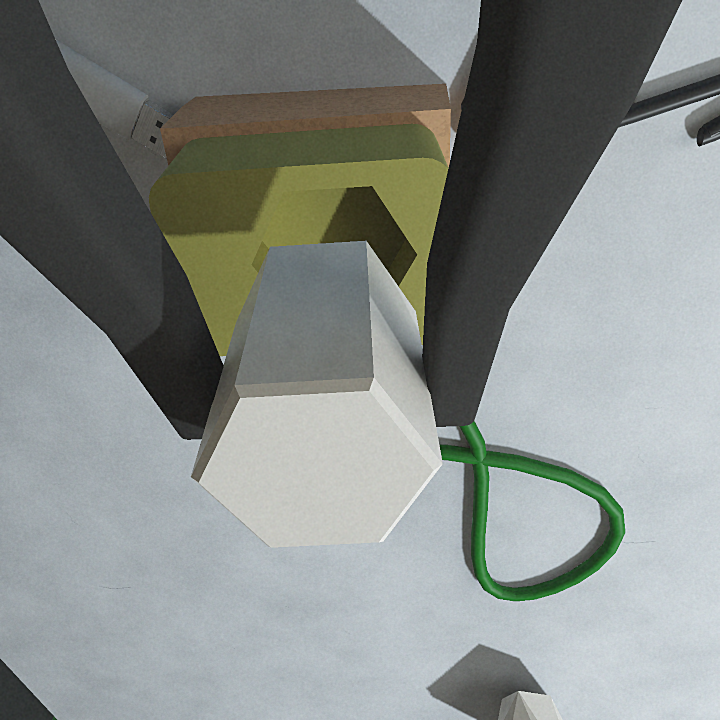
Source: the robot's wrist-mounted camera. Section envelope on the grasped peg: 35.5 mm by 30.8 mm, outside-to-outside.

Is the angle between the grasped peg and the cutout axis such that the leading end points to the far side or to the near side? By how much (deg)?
0°
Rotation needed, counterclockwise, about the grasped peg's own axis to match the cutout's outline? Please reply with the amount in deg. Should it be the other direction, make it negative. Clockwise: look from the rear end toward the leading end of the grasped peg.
0
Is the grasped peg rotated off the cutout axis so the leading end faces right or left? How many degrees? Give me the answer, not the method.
0°
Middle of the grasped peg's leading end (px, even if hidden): (325, 313)
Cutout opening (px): (334, 259)
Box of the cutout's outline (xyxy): [255, 186, 412, 323]
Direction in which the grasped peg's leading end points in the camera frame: [-0.01, -0.56, 0.83]
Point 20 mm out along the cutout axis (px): (331, 300)
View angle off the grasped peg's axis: 29°
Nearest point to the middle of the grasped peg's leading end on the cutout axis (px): (330, 314)
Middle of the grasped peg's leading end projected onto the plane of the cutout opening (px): (329, 258)
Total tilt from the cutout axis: 0°
